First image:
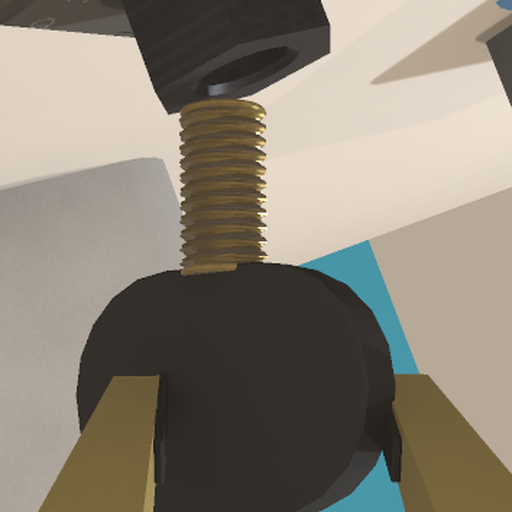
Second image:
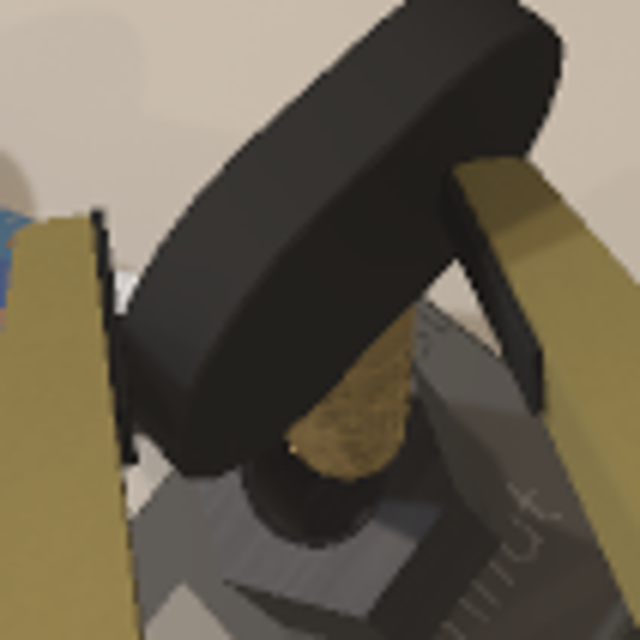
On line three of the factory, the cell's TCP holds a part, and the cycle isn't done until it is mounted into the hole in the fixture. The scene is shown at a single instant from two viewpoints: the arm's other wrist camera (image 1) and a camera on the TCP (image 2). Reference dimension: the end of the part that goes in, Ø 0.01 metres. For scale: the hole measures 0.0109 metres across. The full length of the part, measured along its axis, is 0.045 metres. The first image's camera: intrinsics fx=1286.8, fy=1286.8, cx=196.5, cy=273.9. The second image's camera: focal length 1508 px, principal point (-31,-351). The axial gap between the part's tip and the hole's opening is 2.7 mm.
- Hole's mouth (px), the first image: (245,71)
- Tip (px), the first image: (222,109)
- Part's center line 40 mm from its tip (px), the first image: (225,469)
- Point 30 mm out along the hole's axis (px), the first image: (340,324)
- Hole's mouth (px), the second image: (313,460)
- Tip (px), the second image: (341,416)
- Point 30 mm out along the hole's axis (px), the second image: (170,314)
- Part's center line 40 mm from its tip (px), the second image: (352,152)
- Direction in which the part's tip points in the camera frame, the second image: [0.14, 0.74, 0.65]
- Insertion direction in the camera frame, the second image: [0.47, 0.66, 0.59]
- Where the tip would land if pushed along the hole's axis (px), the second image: (352,428)
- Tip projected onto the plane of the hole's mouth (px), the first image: (214,86)

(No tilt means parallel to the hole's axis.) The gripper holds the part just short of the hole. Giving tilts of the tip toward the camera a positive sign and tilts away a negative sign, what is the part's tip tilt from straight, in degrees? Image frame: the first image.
-2.5°

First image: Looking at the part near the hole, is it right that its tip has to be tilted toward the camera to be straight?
Yes

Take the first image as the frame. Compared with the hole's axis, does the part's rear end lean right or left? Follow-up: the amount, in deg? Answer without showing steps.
Left, 19.4°
